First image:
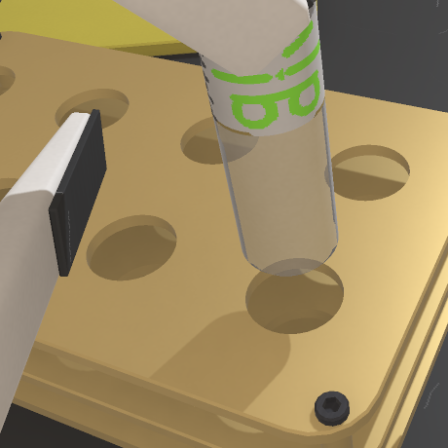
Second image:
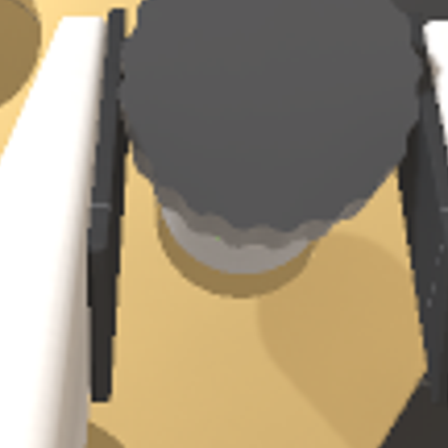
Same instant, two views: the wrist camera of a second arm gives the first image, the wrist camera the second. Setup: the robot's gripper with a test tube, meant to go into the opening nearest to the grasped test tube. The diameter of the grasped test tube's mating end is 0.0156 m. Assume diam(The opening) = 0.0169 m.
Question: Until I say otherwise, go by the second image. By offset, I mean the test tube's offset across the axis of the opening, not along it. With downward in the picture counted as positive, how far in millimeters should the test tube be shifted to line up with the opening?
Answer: +1 mm

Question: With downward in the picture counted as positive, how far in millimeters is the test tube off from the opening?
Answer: -1 mm

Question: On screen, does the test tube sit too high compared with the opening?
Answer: Yes
